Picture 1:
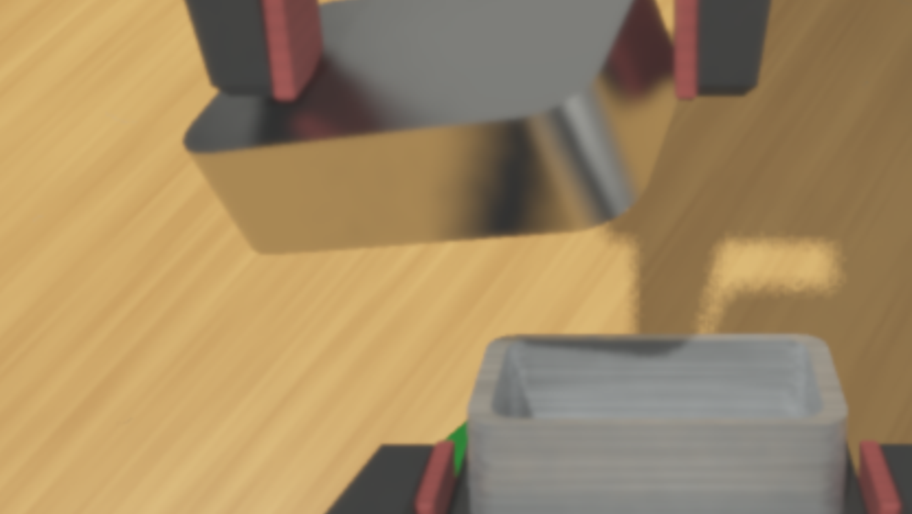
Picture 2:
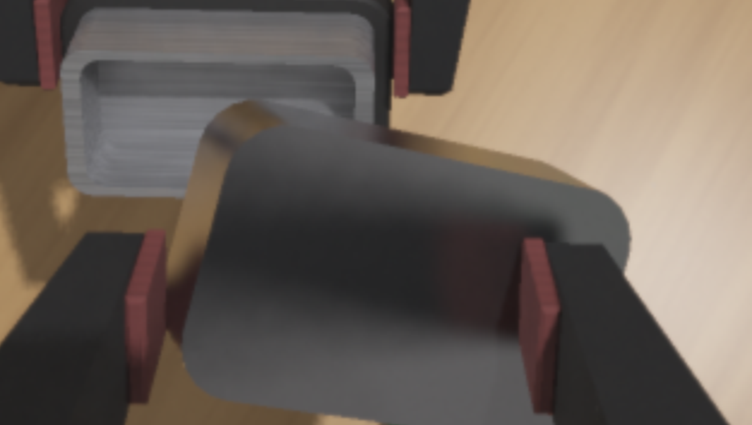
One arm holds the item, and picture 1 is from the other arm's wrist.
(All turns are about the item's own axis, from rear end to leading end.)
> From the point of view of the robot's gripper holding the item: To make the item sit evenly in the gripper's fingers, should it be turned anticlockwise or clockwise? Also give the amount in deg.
anticlockwise, 14°

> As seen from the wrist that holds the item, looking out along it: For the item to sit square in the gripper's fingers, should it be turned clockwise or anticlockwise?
anticlockwise

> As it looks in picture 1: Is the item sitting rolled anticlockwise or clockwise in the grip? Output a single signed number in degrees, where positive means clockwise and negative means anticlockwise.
14

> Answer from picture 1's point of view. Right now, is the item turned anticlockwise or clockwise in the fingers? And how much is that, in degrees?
clockwise, 14°

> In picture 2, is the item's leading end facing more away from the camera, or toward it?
away
